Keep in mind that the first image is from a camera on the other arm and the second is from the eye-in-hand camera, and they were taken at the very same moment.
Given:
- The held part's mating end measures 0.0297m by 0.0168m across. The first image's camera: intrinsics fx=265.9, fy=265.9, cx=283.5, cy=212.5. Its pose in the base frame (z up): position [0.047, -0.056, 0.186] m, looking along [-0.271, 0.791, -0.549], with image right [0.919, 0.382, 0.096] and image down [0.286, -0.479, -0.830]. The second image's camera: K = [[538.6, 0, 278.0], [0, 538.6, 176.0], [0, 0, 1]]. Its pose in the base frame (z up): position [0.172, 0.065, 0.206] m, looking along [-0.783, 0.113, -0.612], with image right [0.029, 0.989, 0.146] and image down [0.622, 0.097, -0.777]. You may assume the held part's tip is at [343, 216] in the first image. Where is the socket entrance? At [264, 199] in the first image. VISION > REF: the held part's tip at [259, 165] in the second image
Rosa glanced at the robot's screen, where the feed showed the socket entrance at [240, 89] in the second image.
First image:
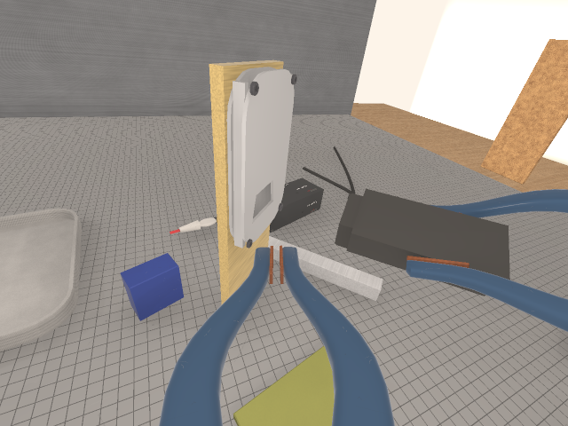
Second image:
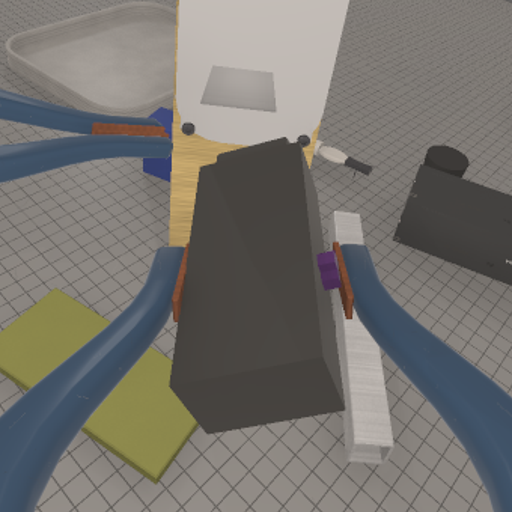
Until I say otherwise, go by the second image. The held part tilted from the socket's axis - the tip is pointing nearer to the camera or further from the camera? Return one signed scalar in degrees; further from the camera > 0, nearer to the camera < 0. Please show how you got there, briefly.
If it were straight, the held part would be seen about 37° from end-on
It's seen about 37° from end-on
Its back end leans 37 - 37 = 0°
Final answer: 0
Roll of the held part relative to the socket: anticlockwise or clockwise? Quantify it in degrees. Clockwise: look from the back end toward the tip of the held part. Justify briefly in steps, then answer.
Across its tip, its midline runs from [218, 175] to [302, 154]
Matched to the socket, that would run from [215, 160] to [303, 169]
So it's rolled about 25° anticlockwise
Final answer: Anticlockwise, 25°
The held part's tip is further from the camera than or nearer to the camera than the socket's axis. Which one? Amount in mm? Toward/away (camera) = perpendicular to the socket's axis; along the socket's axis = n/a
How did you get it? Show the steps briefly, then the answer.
The second image: tip at [259, 165], socket at [240, 89]
The first image: tip at [343, 216], socket at [264, 199]
Let g be the gap along the axis, d the offset away from the second image's camera, and s the offset to the right in the second image
s ≈ 7.2 mm
In the second image it looks 23.2 mm out along the axis: 0.49 g + 0.87 d - 0.03 s = 23.2
In the first image it looks 46.0 mm out along the axis: 0.94 g + 0.22 d + 0.28 s = 46.0
Solving: g = 46.6 mm, d = 0.6 mm
Final answer: Further, 0.6 mm
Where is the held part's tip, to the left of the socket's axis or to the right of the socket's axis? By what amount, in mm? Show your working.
Tip at [259, 165], socket at [240, 89]
Gap along the axis ≈ 46.9 mm
Pushed straight in, it lands at [259, 91]
Its miss has a component of 19.0 px to the right
Scale that way ≈ 2.62 px/mm
Offset = 19.0 / 2.62 = 7.3 mm
Final answer: Right, 7.3 mm
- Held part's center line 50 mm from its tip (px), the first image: [436, 243]
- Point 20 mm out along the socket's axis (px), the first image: [295, 209]
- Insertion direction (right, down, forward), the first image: [-0.92, -0.29, 0.27]
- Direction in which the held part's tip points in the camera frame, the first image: [-0.92, -0.29, 0.27]
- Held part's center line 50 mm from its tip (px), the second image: [260, 290]
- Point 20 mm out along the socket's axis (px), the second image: [239, 117]
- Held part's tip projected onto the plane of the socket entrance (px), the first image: [269, 194]
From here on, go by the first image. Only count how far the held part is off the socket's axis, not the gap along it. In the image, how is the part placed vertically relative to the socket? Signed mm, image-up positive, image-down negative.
+4.0 mm
